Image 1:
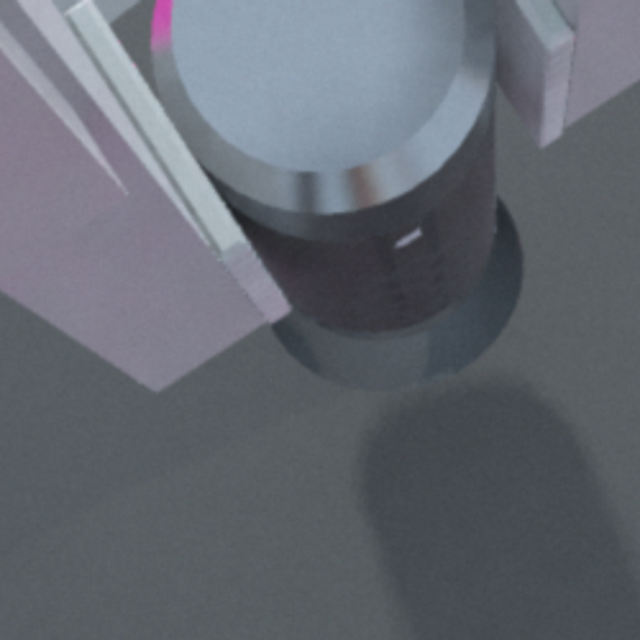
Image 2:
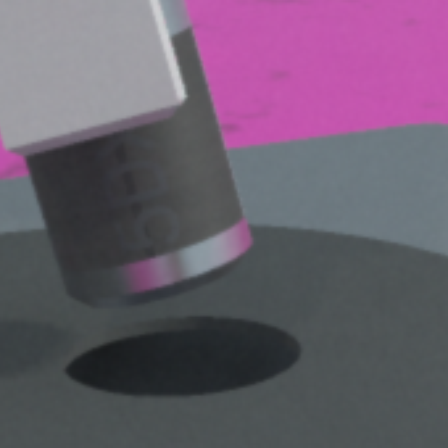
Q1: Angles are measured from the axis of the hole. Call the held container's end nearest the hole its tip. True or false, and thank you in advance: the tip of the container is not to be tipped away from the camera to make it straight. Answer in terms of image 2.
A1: False
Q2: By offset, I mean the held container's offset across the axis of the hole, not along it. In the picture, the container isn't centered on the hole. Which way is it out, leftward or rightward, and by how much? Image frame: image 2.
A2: Leftward, 2 mm
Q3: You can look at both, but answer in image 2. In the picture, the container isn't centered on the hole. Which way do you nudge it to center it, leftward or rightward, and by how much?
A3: Rightward, 2 mm
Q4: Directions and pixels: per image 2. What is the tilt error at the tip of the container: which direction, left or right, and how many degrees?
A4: Right, 12°
